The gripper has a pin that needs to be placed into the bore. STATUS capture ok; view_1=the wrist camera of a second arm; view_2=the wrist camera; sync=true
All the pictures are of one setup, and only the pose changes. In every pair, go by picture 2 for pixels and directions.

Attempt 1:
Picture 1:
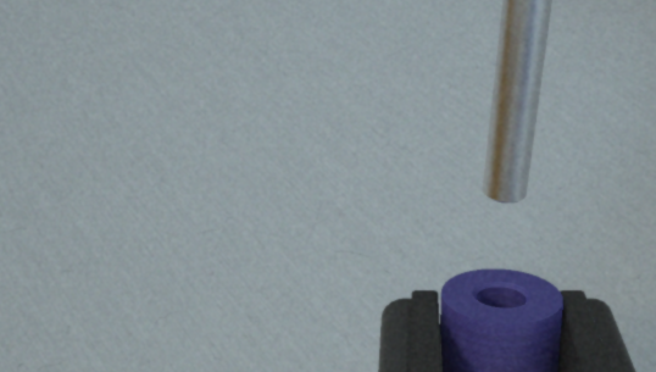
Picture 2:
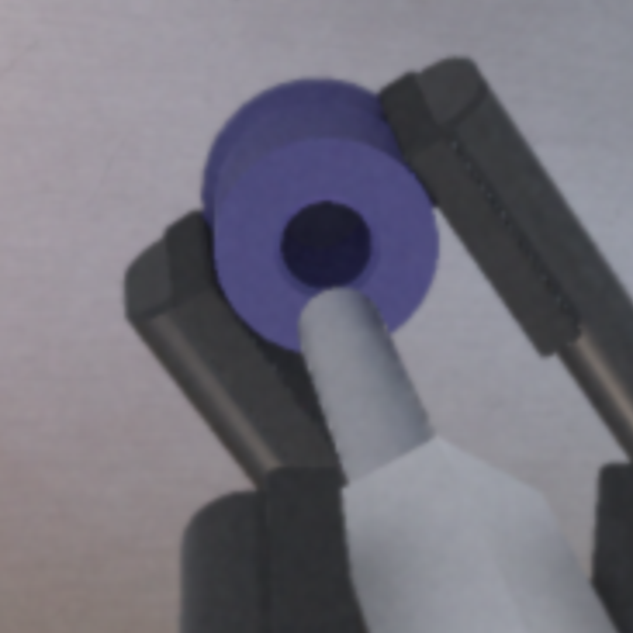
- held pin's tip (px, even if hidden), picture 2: (339, 326)
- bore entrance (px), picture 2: (327, 247)
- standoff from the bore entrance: 20 mm

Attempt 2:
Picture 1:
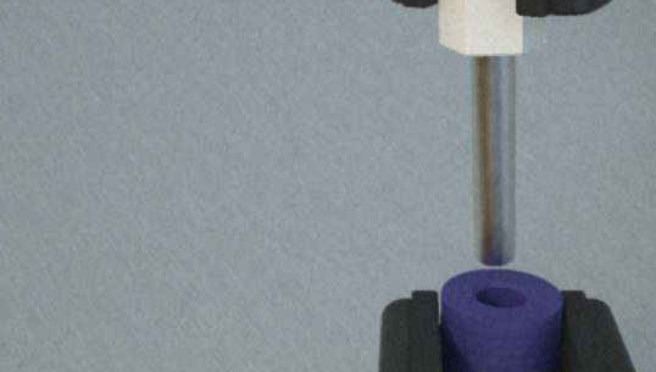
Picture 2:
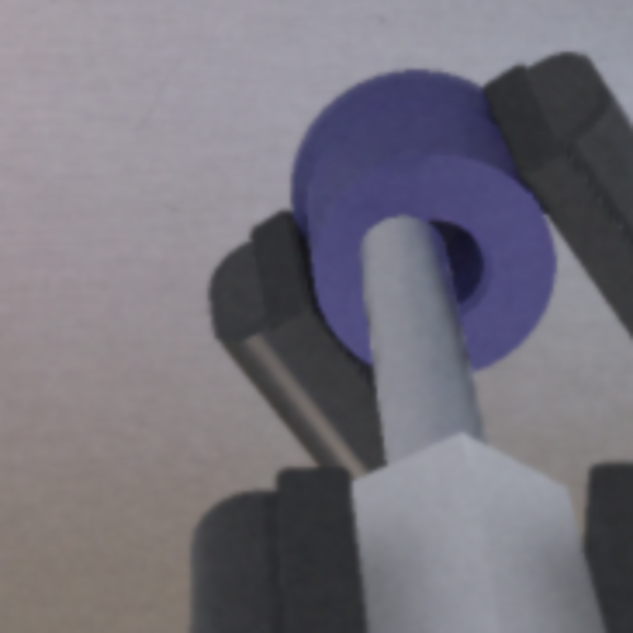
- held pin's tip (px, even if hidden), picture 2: (401, 252)
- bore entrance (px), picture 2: (435, 269)
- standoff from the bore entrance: 5 mm

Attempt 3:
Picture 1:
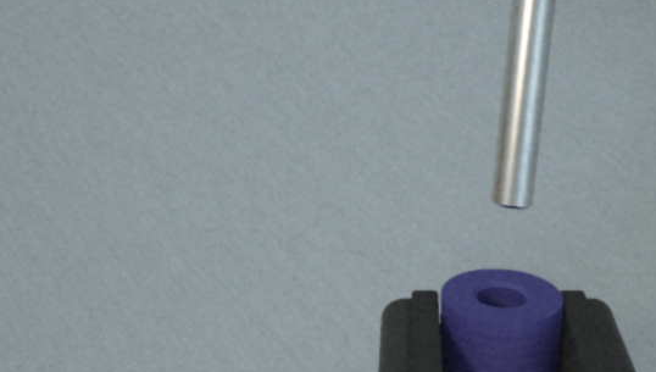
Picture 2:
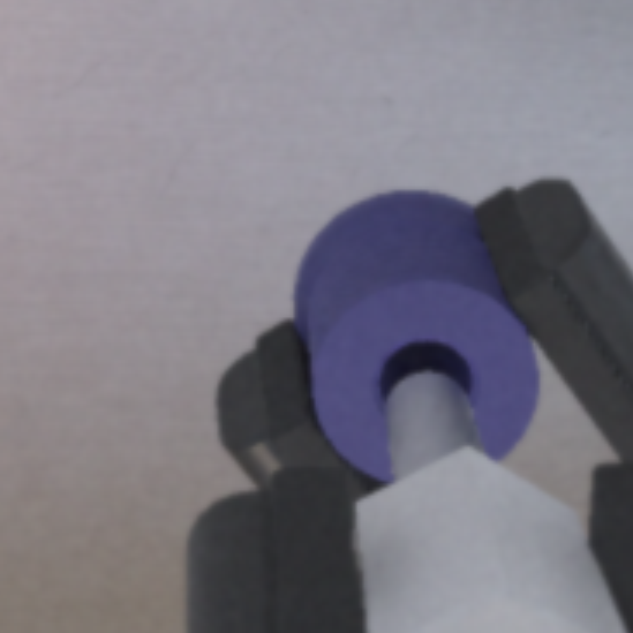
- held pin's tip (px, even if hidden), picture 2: (427, 412)
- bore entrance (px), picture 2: (426, 385)
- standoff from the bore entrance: 16 mm

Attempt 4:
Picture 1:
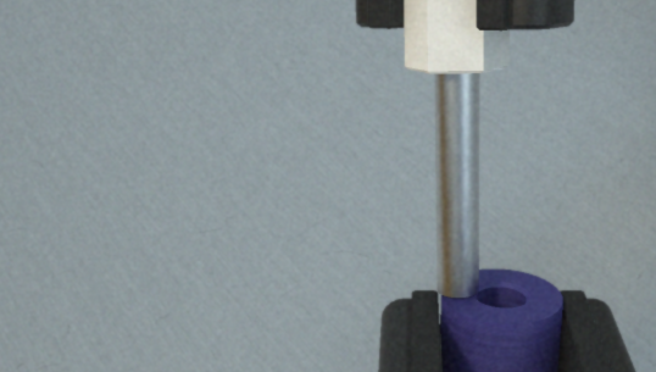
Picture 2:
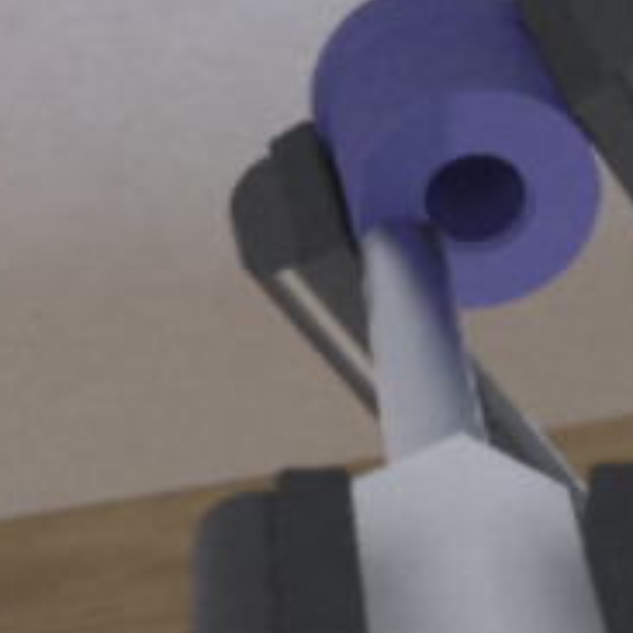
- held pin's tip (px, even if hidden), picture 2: (401, 252)
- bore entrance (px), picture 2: (476, 202)
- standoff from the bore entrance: 0 mm

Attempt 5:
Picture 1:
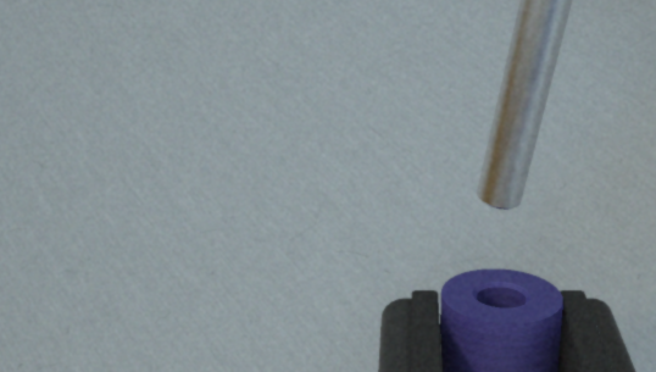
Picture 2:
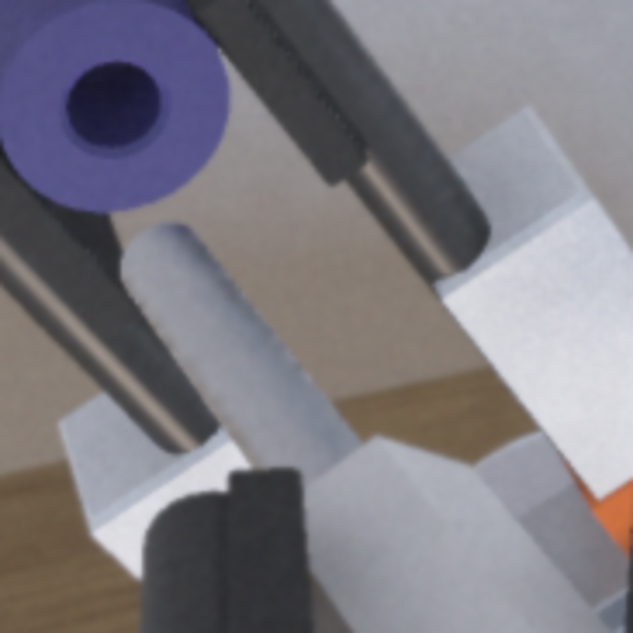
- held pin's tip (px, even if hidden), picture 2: (160, 258)
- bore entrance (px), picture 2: (115, 108)
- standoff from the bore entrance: 21 mm

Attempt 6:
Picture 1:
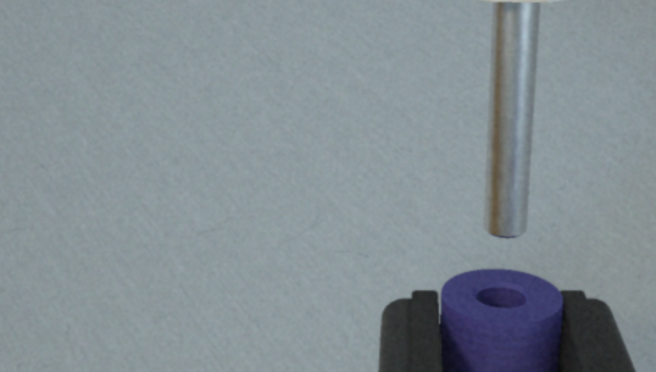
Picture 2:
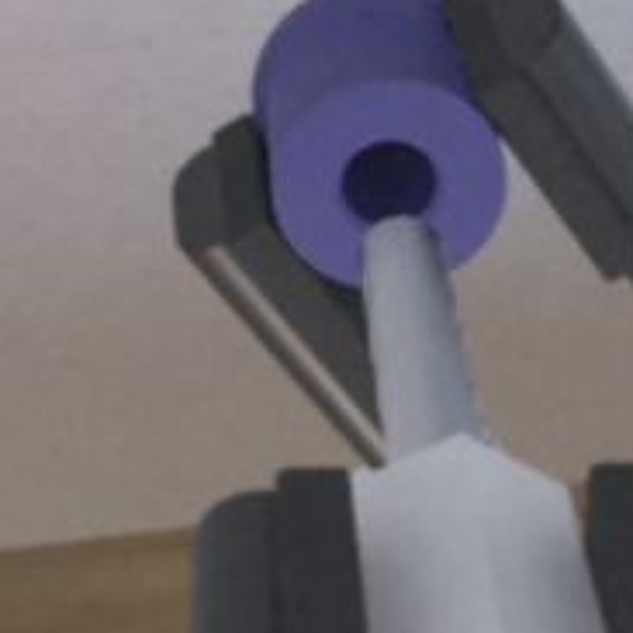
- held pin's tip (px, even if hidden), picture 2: (401, 252)
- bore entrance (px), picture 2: (389, 187)
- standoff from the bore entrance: 13 mm
